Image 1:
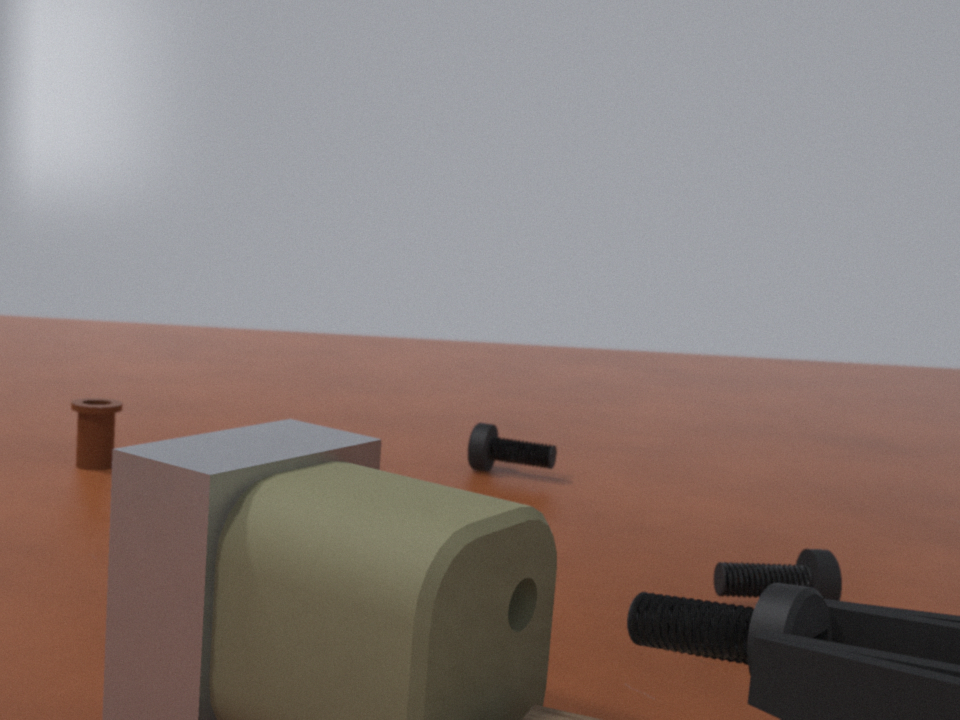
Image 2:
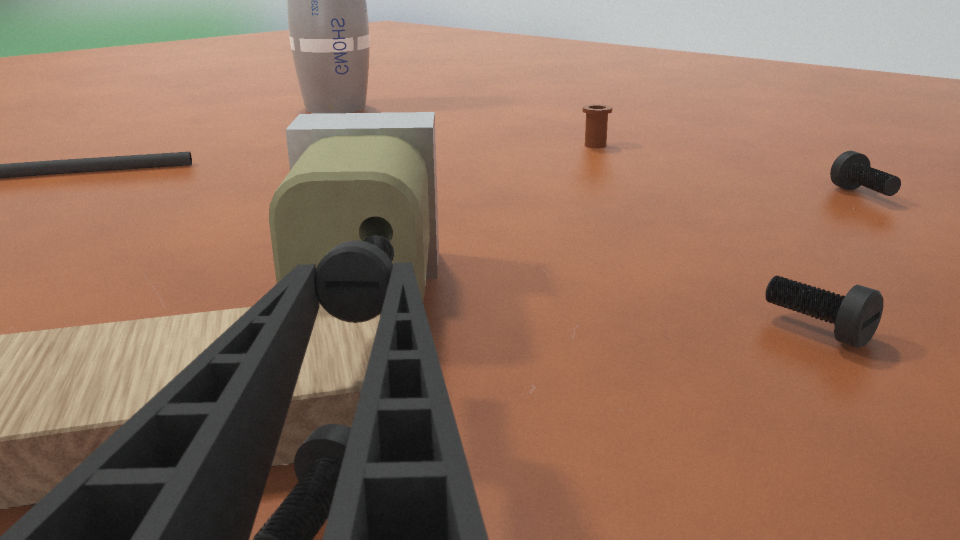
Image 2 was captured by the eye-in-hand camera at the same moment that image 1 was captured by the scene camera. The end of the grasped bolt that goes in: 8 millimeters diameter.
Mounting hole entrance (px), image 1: (522, 604)

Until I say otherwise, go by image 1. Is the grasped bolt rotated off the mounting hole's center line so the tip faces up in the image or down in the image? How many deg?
6° down

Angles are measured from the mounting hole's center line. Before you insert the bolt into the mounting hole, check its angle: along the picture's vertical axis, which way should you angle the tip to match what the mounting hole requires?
Up
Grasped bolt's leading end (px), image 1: (640, 618)
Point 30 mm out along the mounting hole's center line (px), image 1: (705, 657)
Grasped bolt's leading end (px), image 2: (377, 252)
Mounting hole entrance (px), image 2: (375, 232)

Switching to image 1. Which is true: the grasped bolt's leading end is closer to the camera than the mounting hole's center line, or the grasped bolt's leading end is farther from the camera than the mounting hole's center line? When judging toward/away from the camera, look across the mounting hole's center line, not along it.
Farther
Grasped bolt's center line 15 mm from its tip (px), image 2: (363, 270)
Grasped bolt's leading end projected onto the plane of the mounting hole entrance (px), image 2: (384, 224)
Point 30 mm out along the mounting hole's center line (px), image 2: (362, 282)
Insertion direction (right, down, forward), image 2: [-0.03, -0.39, 0.92]
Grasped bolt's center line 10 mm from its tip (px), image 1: (701, 628)
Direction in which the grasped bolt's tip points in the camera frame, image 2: [0.05, -0.27, 0.96]

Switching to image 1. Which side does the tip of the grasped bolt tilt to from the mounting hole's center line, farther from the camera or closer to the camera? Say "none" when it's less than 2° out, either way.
Farther

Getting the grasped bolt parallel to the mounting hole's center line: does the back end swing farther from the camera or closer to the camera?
Farther
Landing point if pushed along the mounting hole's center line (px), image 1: (531, 588)
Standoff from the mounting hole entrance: 18 mm

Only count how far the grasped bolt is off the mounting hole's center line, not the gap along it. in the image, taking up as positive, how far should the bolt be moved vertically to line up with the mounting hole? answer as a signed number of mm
-3 mm

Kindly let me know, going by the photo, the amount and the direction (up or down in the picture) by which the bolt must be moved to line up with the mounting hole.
Down, 3 mm
